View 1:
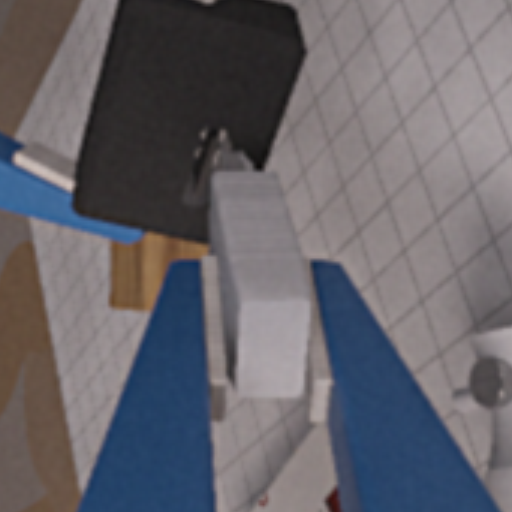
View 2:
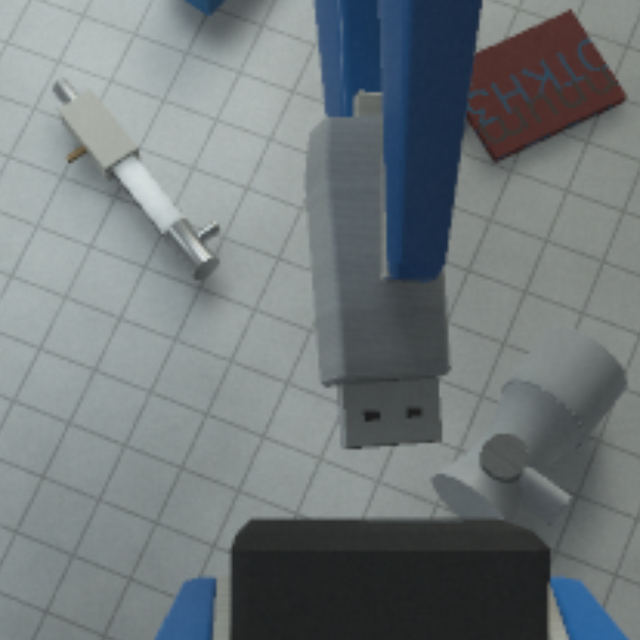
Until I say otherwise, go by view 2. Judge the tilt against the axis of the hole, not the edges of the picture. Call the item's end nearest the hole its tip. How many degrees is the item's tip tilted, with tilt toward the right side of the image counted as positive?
5.0°
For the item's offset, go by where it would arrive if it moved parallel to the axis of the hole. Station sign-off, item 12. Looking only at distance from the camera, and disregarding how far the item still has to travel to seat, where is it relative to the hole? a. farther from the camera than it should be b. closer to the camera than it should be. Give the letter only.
a
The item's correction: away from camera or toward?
Toward the camera.
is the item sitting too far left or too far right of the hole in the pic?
too far left
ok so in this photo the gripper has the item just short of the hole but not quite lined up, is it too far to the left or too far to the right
too far to the left
